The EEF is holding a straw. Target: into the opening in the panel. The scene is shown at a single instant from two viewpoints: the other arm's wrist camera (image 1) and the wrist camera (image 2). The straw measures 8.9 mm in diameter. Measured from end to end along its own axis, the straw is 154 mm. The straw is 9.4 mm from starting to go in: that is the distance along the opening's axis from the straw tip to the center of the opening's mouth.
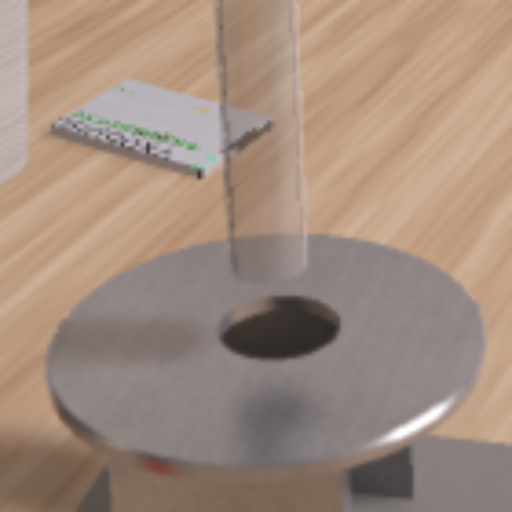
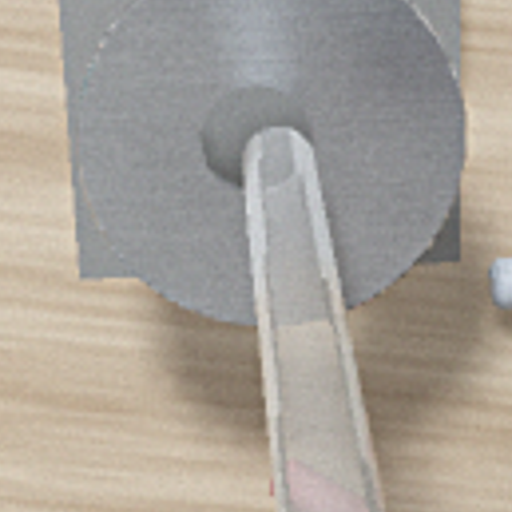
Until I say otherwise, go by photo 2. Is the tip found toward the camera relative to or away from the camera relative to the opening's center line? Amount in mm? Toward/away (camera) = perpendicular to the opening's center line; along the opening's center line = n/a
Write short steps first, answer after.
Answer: Photo 2: tip at (277, 161), opening at (256, 140)
Photo 1: tip at (268, 264), opening at (279, 327)
Let g be the gap along the axis, d the offset away from photo 2's camera, and s the offset to the right in photo 2
s ≈ 2.3 mm
In photo 2 it looks 3.0 mm out along the axis: 0.28 g + 0.96 d - 0.01 s = 3.0
In photo 1 it looks 7.0 mm out along the axis: 0.86 g + 0.12 d - 0.49 s = 7.0
Solving: g = 9.4 mm, d = 0.4 mm
So: Away, 0.4 mm
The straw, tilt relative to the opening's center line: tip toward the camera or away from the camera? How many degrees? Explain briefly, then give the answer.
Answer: Tip at (277, 161)
50 mm back along its center line: (299, 302)
If it were straight, that would be at (299, 302)
The difference has a component of 0.0 px away from the camera
At about 9.1 px/mm, that's 0.0 / 9.1 = 0.0 mm
Its back end leans asin(0.0 / 50) = 0° that way
So: 0°
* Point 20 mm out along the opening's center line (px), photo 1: (271, 169)
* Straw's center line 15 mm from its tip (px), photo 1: (262, 142)
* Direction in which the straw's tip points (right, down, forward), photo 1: [0.01, 0.96, 0.29]
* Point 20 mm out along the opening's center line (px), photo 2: (262, 187)
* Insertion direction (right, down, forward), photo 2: [-0.06, -0.40, 0.92]
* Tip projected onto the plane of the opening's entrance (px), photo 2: (274, 140)
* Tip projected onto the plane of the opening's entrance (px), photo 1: (272, 337)
